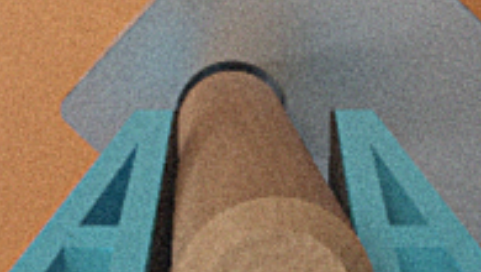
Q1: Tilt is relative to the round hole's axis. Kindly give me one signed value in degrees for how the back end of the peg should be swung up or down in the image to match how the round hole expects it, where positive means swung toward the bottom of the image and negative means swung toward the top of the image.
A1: +4°
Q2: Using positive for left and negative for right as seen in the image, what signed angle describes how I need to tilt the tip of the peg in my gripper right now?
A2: -4°
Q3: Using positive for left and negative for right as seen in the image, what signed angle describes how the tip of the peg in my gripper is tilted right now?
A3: 4°
